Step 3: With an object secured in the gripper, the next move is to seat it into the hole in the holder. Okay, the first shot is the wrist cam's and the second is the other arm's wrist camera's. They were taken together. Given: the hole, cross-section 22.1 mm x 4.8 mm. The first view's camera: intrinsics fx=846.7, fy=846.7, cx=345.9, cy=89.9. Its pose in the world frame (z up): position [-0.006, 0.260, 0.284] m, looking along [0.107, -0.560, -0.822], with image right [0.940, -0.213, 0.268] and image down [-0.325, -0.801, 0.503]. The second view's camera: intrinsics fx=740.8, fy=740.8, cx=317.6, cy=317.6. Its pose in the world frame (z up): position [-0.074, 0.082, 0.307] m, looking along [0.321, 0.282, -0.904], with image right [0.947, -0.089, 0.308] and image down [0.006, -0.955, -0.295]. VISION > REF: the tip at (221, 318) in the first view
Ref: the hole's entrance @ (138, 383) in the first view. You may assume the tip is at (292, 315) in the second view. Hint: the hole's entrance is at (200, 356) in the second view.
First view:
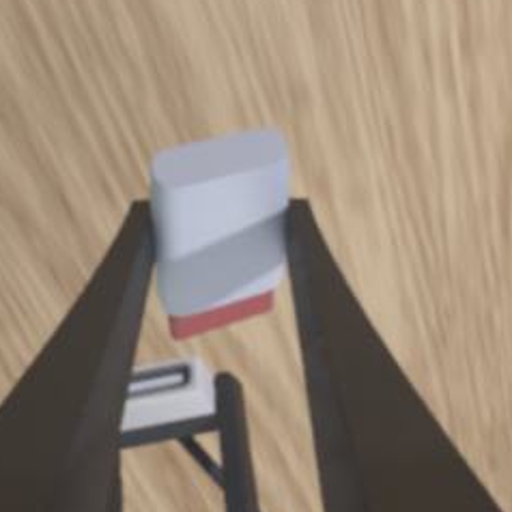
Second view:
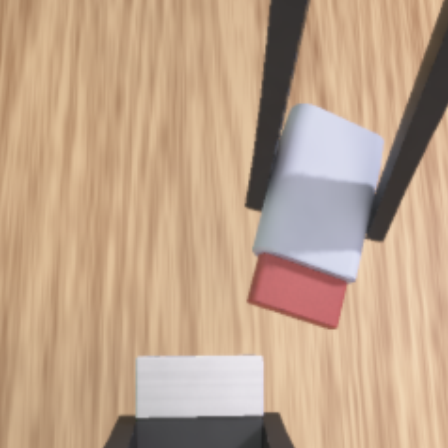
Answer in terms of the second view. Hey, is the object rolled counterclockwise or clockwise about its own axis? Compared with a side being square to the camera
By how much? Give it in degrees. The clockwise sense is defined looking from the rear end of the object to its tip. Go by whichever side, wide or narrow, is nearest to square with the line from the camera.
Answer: 22 degrees counterclockwise

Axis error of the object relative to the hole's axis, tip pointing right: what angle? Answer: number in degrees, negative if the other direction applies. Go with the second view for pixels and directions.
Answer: -14

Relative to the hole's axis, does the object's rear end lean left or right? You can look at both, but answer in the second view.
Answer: Right

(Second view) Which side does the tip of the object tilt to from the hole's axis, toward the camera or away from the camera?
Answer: Toward

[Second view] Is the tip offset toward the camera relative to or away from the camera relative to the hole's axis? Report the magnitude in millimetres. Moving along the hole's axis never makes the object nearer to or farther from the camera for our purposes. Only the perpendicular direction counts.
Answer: 7.6 mm away

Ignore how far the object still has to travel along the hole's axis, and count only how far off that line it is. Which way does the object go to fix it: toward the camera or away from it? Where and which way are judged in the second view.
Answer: Toward the camera, 7.6 mm.

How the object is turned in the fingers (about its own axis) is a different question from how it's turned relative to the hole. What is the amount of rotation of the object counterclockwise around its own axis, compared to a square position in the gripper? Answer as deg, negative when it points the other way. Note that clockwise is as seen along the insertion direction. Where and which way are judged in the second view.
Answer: 19

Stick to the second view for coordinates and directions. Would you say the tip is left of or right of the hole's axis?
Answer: Right

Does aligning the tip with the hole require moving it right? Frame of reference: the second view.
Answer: No

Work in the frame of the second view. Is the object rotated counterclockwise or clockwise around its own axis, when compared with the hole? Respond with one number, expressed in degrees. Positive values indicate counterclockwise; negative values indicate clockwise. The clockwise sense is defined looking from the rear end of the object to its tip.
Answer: 17
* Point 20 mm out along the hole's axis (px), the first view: (105, 344)
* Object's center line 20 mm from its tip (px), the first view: (221, 256)
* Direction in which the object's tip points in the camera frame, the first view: [-0.09, 0.77, 0.63]
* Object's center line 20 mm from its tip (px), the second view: (312, 232)
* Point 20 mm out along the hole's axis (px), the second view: (200, 260)
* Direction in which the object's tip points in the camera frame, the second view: [-0.22, 0.95, -0.21]
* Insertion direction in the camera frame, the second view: [0.01, 1.00, -0.04]
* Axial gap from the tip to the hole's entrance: 8.6 mm
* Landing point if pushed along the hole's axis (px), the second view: (292, 354)
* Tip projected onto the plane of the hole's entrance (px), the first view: (231, 336)
